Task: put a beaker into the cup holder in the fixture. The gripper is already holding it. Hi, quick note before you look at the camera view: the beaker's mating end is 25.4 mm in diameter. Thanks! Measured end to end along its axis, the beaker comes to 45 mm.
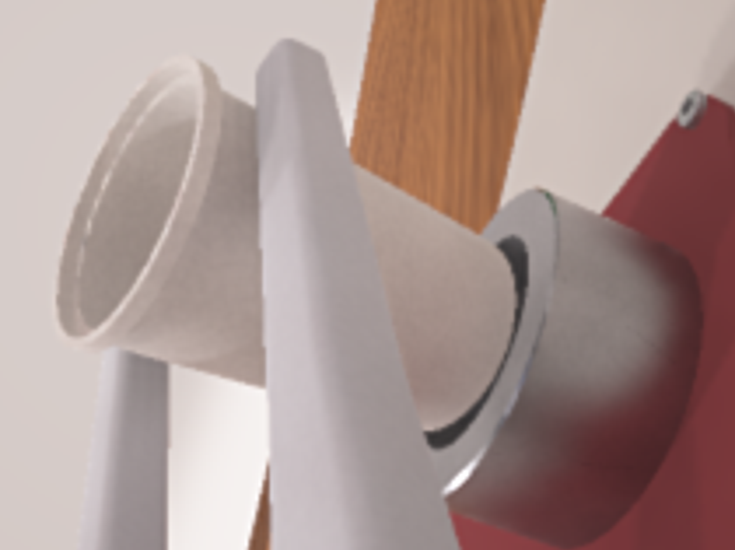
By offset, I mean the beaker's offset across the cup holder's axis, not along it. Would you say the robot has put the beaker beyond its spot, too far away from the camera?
No

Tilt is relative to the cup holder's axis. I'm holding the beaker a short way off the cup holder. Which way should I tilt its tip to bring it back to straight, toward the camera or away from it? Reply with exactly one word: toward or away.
toward

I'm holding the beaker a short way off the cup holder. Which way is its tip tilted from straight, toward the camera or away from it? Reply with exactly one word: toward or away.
away
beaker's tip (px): (442, 332)
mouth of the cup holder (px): (473, 341)
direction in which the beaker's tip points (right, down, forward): [0.85, 0.36, 0.38]
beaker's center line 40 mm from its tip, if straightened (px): (140, 212)
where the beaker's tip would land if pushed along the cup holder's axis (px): (484, 349)
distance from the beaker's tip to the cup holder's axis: 5 mm
